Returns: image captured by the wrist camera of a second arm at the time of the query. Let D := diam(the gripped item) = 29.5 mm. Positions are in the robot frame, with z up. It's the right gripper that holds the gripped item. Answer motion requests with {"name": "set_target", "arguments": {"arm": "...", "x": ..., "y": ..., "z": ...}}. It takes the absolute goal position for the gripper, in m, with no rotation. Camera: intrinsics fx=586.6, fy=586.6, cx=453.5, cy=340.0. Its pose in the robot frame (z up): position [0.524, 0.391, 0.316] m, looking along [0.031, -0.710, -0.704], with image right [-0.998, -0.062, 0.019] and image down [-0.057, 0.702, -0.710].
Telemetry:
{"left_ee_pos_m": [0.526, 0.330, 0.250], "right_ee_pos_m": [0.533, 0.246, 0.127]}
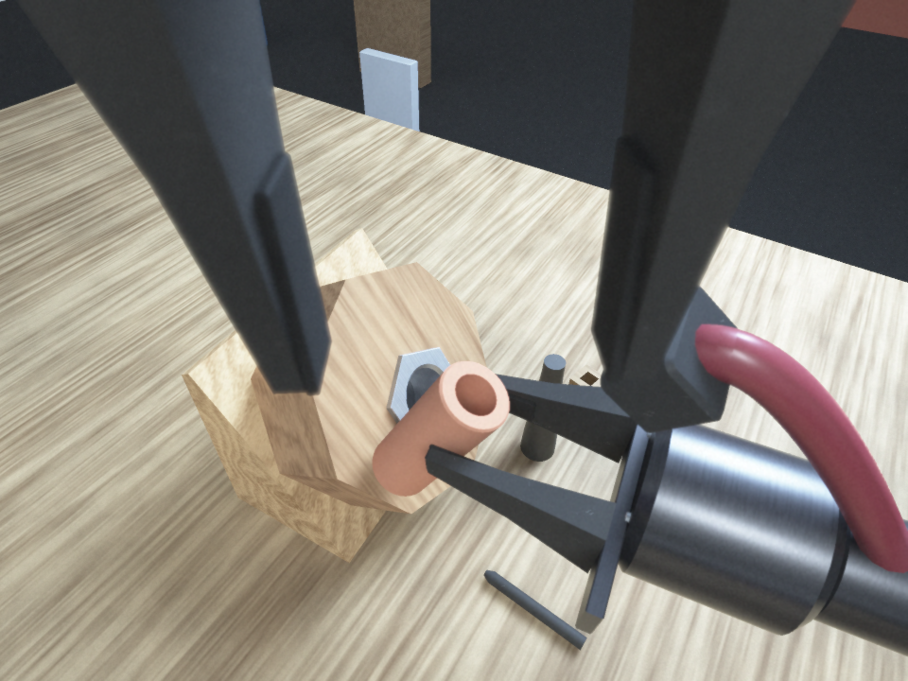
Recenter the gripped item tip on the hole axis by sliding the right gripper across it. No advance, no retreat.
{"name": "set_target", "arguments": {"arm": "right", "x": 0.516, "y": 0.205, "z": 0.130}}
